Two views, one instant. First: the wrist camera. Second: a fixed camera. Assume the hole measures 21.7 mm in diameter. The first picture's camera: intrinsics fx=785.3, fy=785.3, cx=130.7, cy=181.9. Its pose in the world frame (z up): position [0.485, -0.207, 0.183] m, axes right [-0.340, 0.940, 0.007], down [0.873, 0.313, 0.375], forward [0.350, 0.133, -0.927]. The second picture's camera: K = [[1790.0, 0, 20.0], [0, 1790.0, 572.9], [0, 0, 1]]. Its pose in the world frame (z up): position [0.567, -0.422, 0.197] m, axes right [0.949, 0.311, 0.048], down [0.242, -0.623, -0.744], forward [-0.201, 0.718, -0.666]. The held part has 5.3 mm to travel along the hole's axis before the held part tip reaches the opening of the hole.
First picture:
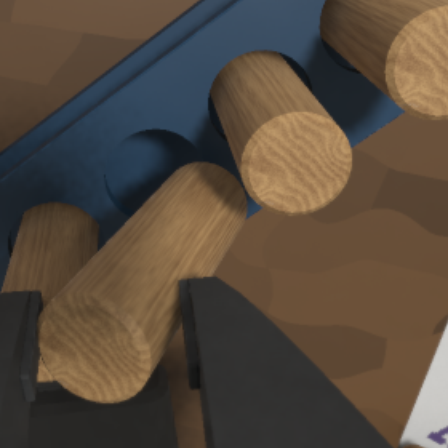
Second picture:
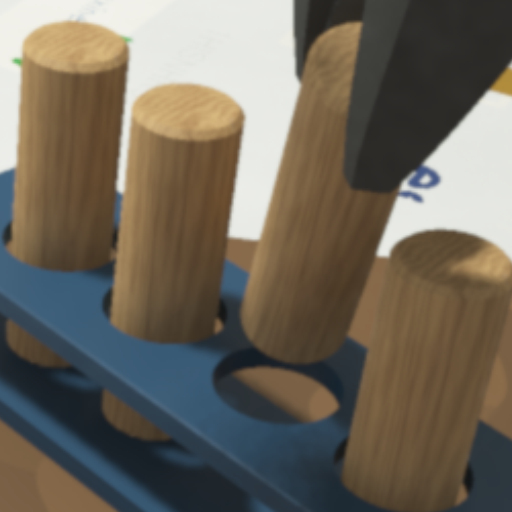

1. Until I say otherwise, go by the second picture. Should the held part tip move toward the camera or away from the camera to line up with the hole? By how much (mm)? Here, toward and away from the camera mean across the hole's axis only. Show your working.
The second picture: tip at (294, 321), hole at (277, 384)
The first picture: tip at (206, 201), hole at (154, 177)
Let g be the gap along the axis, d the offset away from the second picture's camera, and s the offset to the right in the second picture
s ≈ 0.8 mm
In the second picture it looks 10.7 mm out along the axis: 0.82 g + 0.57 d = 10.7
In the first picture it looks 10.2 mm across the axis (right is positive): 0.94 d - 0.33 s = 10.2
Solving: g = 5.3 mm, d = 11.1 mm
=> toward, 11.1 mm
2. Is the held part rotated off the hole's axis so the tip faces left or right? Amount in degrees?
left, 4°
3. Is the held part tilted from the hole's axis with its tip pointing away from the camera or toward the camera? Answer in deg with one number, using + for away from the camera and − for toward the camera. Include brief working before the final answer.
If it were straight, the held part would be seen about 57° from end-on
It's seen about 36° from end-on
Its tail end leans 57 - 36 = 21° toward the camera, so its tip points away from the camera
=> 21
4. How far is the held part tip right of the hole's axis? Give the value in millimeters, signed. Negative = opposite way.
0.8
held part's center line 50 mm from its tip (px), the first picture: (116, 317)
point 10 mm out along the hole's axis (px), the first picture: (156, 195)
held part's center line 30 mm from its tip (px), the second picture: (329, 207)
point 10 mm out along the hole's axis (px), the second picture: (286, 333)
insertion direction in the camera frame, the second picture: [-0.05, 0.74, 0.67]
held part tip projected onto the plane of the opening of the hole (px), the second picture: (289, 347)
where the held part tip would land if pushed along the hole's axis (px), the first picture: (203, 191)
